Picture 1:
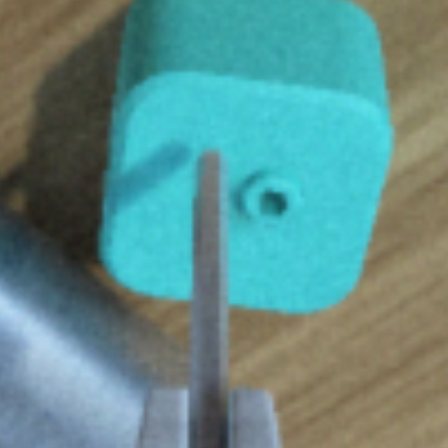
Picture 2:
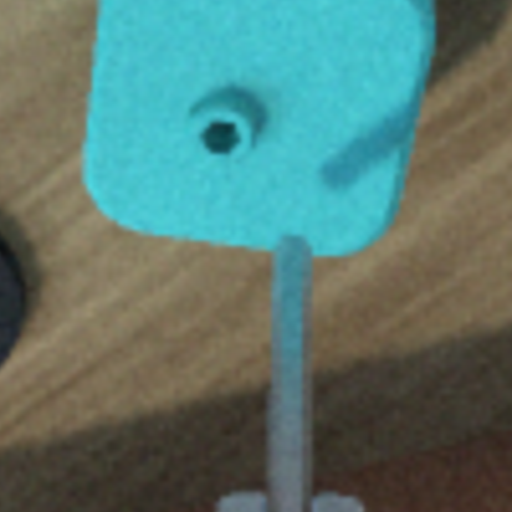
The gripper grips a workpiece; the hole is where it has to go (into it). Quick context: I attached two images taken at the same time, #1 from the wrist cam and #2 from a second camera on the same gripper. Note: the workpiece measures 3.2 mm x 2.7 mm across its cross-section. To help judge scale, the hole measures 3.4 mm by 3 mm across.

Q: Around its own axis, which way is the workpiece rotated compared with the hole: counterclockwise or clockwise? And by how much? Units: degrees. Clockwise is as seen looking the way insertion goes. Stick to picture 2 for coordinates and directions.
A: Hard to tell from this view: somewhere between 4.0° clockwise and 31.0° counterclockwise. I'd look again from closer, or from another side.
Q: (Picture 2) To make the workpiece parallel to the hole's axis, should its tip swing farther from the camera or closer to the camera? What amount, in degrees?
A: Farther, 1.3°
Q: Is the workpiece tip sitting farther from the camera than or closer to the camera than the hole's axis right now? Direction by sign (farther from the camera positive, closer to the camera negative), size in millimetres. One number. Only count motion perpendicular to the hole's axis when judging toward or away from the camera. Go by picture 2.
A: 7.5
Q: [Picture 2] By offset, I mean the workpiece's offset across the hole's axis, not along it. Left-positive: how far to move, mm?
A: 6.3 mm
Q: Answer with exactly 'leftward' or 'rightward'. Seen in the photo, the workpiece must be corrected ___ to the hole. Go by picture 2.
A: leftward
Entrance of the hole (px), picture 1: [271, 204]
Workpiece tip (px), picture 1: [211, 161]
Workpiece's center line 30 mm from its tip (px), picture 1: [209, 366]
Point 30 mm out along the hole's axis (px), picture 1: [280, 410]
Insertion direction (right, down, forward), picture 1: [-0.01, -0.65, 0.76]
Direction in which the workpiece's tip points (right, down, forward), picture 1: [0.00, -0.63, 0.78]
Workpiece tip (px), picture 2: [292, 247]
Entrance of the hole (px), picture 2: [220, 137]
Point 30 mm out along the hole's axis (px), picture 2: [204, 349]
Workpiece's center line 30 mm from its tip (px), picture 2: [290, 481]
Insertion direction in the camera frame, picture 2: [0.00, -0.61, 0.79]
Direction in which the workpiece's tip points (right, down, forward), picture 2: [0.00, -0.63, 0.78]
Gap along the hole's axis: 4.1 mm
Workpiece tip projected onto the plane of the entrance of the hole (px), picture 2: [293, 220]
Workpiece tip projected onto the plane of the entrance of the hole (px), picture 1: [211, 136]
